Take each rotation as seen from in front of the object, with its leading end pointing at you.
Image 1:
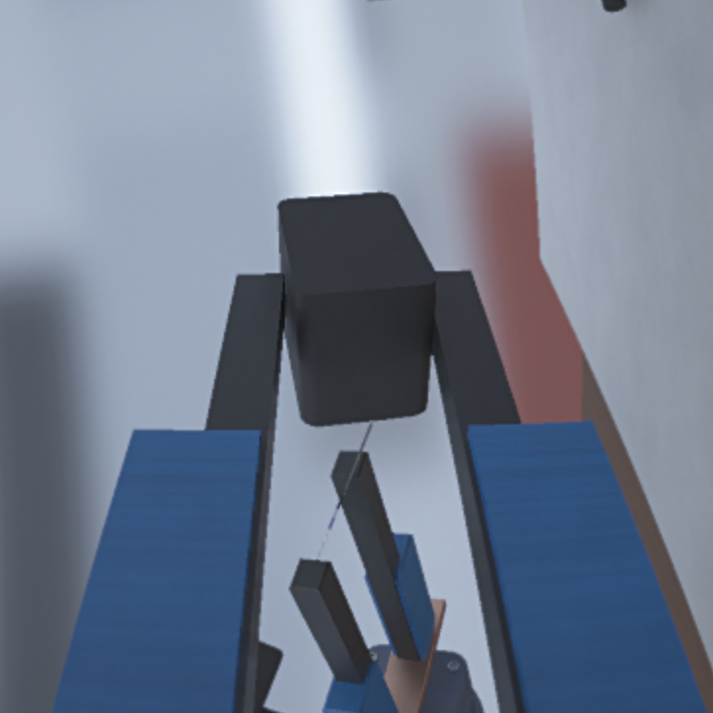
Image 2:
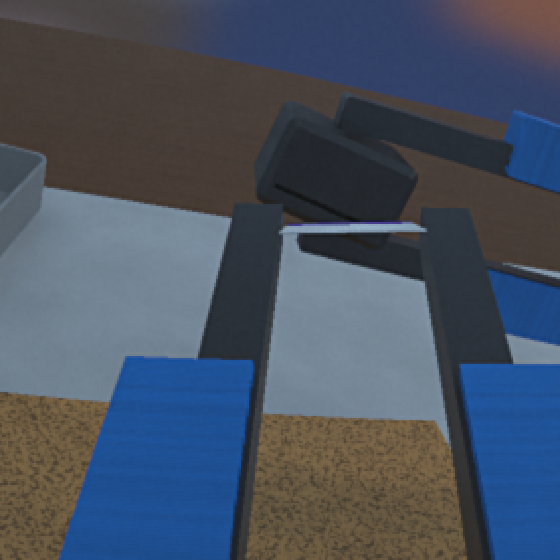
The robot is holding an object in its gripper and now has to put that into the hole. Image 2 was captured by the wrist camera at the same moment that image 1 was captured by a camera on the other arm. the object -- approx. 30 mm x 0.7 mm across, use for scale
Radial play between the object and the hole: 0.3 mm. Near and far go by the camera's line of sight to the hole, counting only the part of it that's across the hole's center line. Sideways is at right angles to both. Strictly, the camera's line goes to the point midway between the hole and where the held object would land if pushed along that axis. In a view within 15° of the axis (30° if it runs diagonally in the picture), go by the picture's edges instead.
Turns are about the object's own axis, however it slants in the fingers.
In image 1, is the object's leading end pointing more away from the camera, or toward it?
Toward

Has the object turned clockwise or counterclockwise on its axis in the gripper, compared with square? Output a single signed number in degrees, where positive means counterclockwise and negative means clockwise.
-2.4

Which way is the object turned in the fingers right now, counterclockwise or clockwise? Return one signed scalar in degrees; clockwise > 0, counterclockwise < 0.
2.4
